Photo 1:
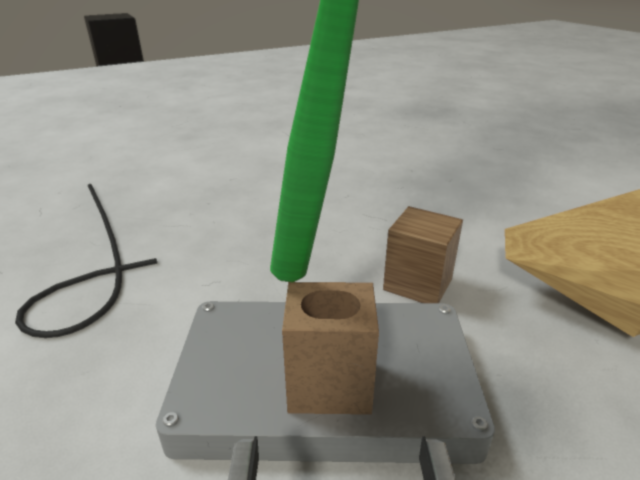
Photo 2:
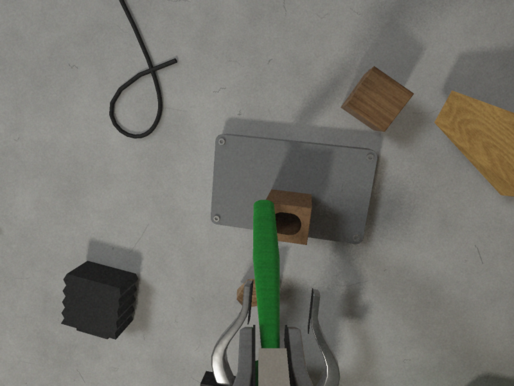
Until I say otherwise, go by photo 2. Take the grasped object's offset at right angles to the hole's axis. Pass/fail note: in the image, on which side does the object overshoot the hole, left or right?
Left
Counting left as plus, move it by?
-18 mm
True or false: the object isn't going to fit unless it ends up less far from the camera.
False
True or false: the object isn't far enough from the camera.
True
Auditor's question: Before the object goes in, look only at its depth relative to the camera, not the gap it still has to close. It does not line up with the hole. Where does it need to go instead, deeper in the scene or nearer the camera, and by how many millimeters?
Deeper in the scene, 9 mm
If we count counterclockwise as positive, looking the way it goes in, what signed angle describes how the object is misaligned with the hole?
4°
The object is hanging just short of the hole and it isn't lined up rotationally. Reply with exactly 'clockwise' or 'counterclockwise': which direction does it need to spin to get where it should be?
clockwise
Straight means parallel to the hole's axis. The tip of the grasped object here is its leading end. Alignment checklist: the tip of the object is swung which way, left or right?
left
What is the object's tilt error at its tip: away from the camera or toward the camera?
The tip is off by 12° toward the camera.
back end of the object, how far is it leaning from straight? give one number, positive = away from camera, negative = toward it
+12°
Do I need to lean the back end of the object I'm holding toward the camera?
Yes.
